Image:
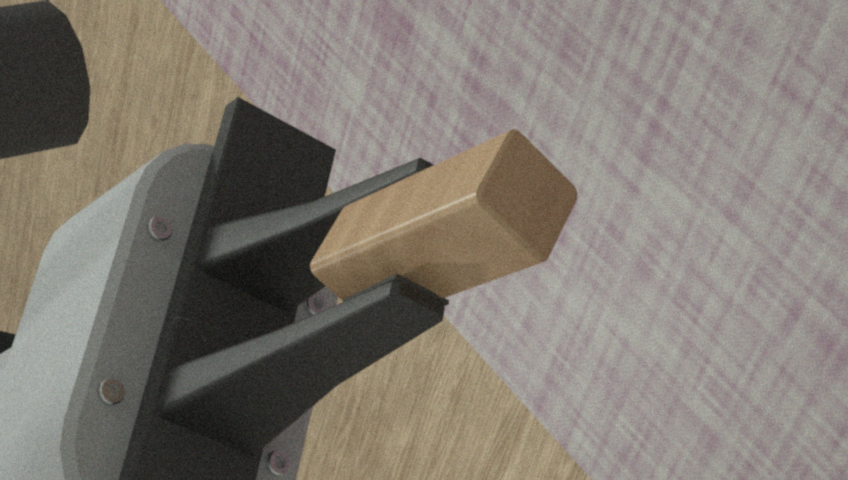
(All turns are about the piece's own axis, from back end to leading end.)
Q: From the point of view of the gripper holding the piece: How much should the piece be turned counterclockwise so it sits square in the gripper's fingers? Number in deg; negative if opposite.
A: -16
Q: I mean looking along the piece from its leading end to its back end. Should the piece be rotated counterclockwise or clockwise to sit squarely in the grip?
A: counterclockwise
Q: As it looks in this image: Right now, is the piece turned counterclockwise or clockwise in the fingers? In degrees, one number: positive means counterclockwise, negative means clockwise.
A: -16
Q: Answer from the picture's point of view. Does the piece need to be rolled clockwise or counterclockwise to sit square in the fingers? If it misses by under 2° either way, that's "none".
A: counterclockwise
